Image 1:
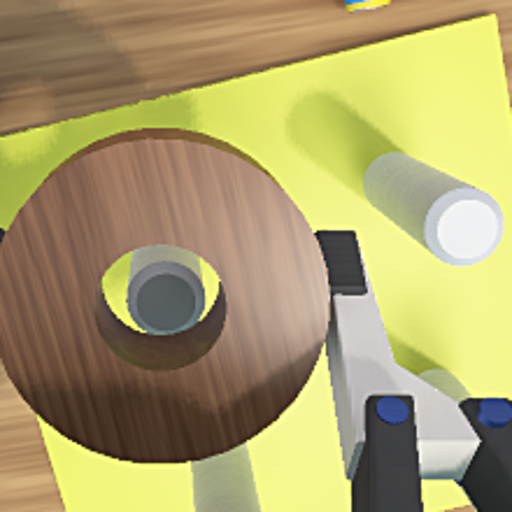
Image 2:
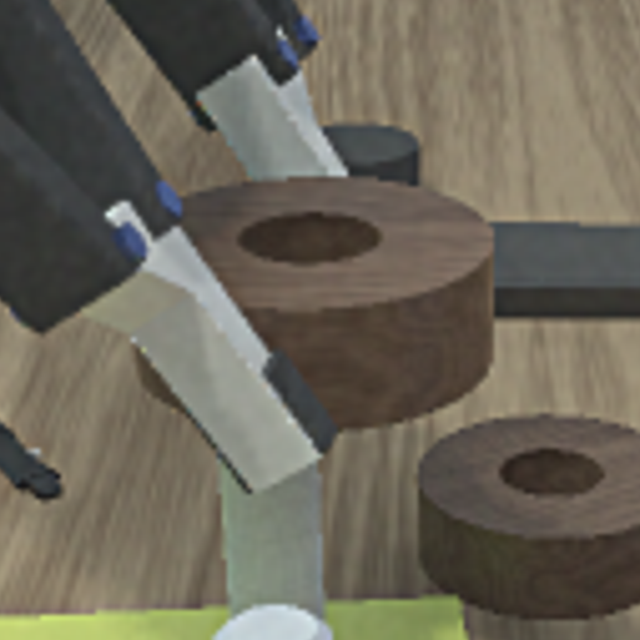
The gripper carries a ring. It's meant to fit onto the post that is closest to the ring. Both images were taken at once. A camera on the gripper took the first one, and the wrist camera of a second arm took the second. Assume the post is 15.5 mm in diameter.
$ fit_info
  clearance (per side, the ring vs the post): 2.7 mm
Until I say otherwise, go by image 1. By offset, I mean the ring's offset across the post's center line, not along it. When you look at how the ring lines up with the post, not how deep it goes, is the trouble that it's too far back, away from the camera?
No
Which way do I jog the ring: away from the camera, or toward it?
away
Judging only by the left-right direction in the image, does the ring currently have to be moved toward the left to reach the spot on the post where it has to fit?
No
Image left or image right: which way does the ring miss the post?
Image left
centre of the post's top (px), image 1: x=166, y=302
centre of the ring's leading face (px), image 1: x=160, y=278
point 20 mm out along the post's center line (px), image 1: x=166, y=336
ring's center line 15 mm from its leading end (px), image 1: x=160, y=303
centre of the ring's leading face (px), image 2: x=314, y=356
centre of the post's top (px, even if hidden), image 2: x=266, y=427
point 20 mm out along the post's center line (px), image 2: x=258, y=303
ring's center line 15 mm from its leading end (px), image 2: x=310, y=259
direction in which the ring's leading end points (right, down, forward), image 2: [0.00, 0.82, 0.58]
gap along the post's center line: 12 mm
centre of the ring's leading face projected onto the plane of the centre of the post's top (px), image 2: x=317, y=428
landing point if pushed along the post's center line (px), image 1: x=160, y=262
